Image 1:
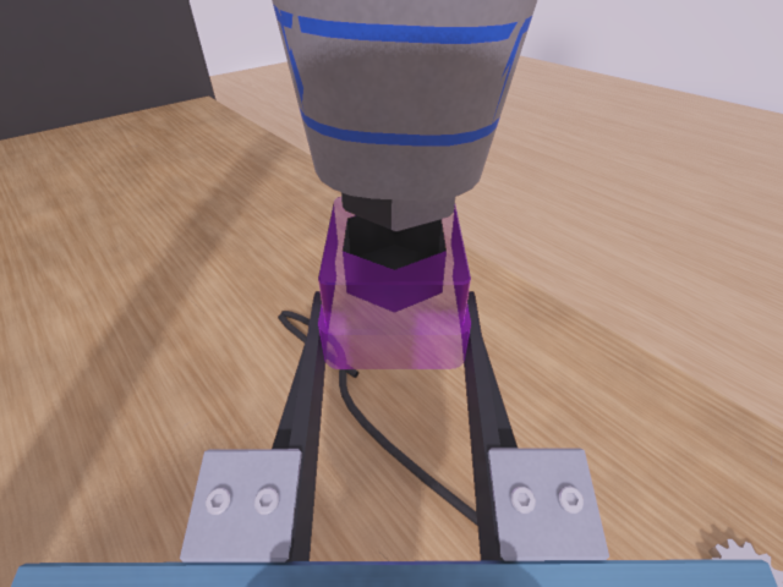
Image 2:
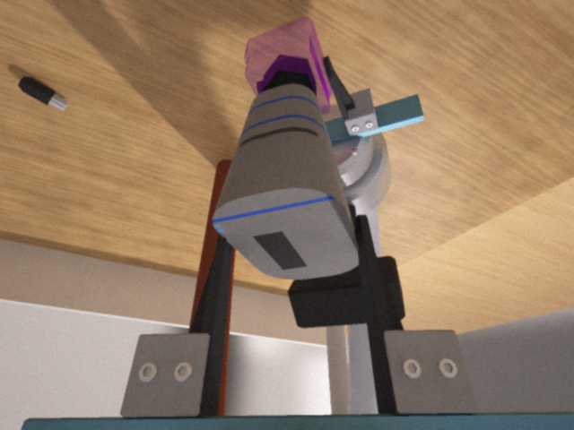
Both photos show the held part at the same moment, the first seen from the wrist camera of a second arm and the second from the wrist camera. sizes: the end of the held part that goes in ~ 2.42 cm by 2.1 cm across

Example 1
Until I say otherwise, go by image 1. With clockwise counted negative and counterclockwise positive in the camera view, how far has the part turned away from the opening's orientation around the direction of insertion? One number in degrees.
-3°
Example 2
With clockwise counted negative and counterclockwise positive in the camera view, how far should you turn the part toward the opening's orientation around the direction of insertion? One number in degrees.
+3°
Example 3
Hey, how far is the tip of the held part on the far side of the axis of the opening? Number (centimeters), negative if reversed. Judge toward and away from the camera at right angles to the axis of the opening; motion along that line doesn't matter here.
-0.17
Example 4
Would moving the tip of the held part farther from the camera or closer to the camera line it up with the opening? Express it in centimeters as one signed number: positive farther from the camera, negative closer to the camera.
+0.17
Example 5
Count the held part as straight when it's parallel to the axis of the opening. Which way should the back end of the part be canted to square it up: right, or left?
It should be canted left.
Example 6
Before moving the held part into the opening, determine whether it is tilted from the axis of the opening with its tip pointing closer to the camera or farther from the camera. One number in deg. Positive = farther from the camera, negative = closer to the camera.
+1
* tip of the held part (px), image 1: [399, 198]
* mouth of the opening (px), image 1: [394, 233]
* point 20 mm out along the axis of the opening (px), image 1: [394, 144]
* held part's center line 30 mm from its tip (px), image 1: [405, 22]
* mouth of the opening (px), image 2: [289, 94]
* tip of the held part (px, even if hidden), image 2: [292, 110]
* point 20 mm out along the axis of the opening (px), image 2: [288, 124]
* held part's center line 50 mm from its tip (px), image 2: [294, 204]
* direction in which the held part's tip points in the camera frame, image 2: [-0.01, -0.84, 0.55]
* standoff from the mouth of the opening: 0.97 cm
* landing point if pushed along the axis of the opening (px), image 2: [292, 96]
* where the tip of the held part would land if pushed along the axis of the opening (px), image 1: [398, 238]
